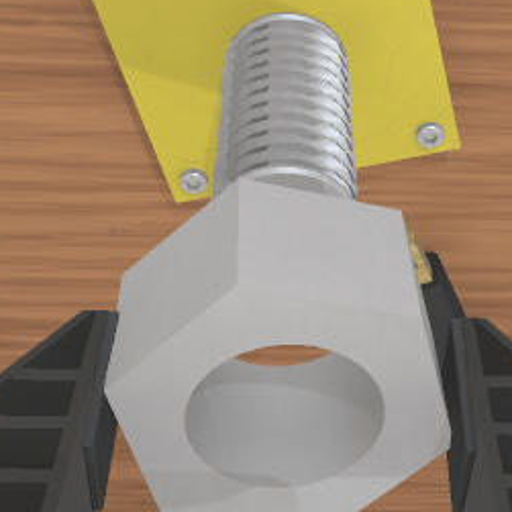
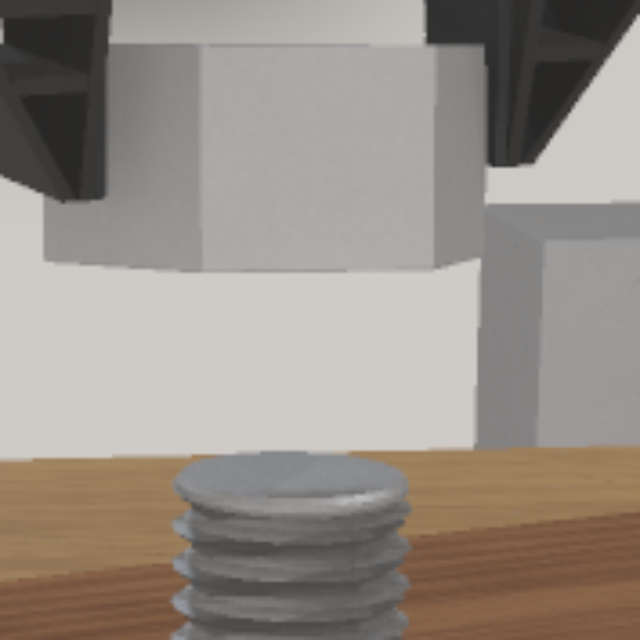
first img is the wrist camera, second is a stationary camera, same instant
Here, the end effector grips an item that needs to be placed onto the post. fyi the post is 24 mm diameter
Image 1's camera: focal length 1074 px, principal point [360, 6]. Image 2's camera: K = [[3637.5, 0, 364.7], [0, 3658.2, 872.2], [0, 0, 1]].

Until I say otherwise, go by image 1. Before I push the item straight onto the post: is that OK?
Not yet. Tilt the item's rear end 5 deg to the far side, pivoting on its leading end. Shift the item 5.1 mm to the far side. Then push it straight on.
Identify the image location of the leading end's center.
[281, 301]
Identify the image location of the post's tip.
[284, 225]
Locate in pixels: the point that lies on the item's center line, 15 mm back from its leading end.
[284, 384]
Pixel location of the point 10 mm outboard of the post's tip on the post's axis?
[283, 273]
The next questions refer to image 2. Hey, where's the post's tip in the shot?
[292, 474]
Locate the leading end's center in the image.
[267, 259]
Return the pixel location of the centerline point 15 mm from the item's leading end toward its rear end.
[267, 102]
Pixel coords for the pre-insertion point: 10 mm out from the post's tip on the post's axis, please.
[294, 372]
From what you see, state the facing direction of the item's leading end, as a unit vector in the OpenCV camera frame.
[-0.01, 0.97, 0.22]
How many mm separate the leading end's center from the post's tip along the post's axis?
20.2 mm
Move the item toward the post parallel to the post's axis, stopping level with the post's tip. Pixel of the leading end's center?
[265, 464]
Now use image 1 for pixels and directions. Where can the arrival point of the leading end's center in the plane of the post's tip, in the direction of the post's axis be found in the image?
[283, 201]
